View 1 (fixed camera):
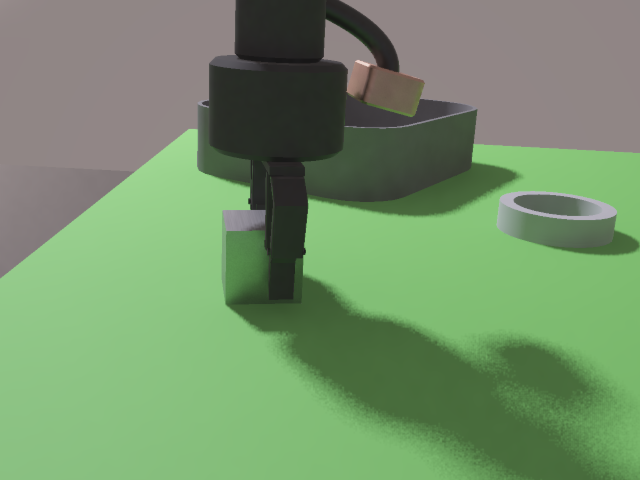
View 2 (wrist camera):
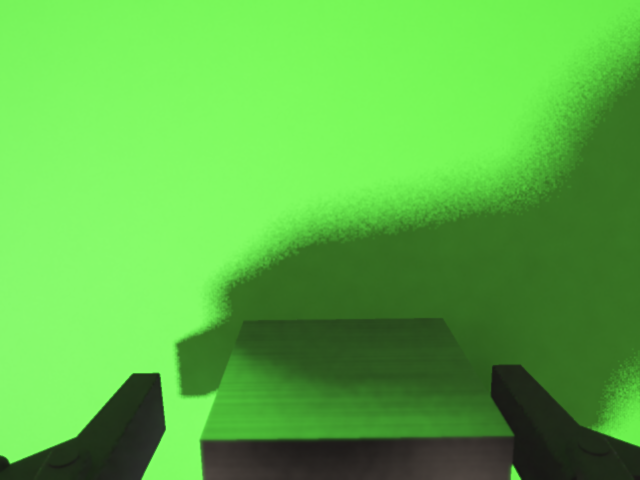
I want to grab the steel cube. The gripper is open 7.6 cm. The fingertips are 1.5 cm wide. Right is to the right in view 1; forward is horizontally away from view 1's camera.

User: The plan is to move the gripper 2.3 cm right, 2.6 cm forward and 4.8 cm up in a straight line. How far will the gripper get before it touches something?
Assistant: About 2.7 cm
